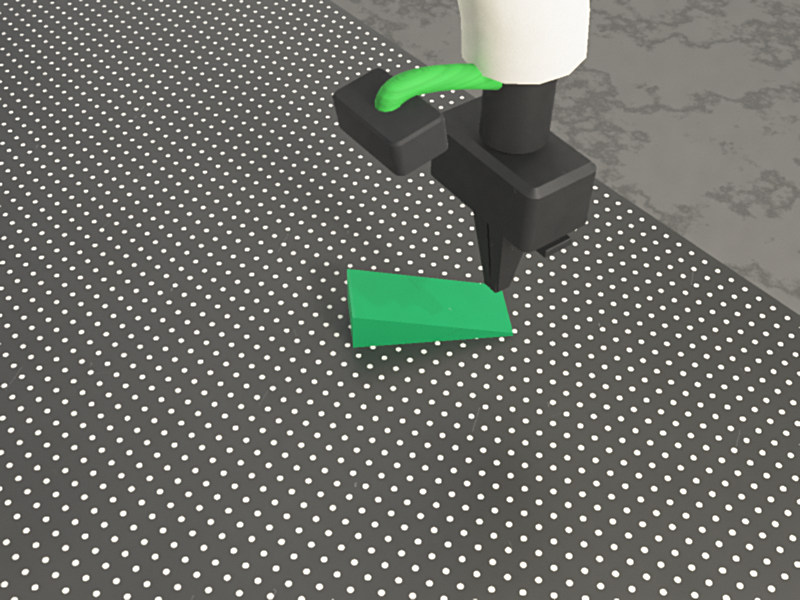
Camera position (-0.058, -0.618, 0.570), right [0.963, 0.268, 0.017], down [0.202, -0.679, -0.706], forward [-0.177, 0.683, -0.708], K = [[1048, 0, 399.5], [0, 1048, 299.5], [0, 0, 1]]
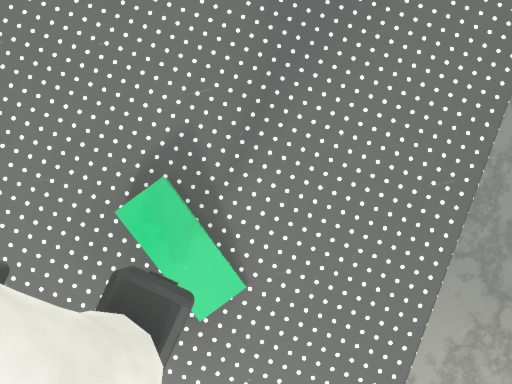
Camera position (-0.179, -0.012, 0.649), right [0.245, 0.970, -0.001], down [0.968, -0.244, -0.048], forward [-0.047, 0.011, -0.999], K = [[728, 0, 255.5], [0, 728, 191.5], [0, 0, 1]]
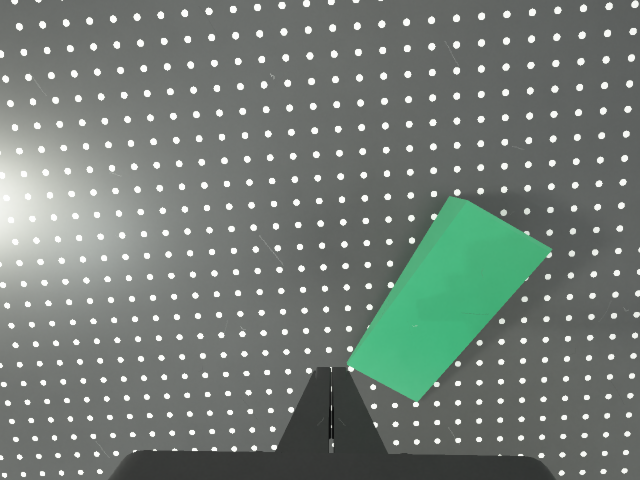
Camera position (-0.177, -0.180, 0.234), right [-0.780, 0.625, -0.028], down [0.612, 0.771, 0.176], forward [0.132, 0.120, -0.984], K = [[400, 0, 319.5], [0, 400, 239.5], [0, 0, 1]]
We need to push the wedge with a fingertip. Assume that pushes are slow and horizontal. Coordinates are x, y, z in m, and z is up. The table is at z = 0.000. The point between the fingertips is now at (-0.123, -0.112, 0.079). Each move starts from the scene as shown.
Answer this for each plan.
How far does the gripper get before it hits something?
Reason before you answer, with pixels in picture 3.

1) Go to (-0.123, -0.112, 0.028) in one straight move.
Path of the gripper's tip: (331, 380) to (331, 331)
Height above the table: 0.079 m to 0.028 m
Nothing is in the way.
Answer: All the way

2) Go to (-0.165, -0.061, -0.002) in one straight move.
Path of the gripper's tip: (331, 380) to (435, 333)
Height above the table: 0.079 m to -0.002 m
After 0.084 m, a finger hits the wedge at (430, 330).
Answer: About 0.084 m

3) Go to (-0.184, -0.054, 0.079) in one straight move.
Path of the gripper's tip: (331, 380) to (531, 397)
Height above the table: 0.079 m to 0.079 m
Nothing is in the way.
Answer: All the way
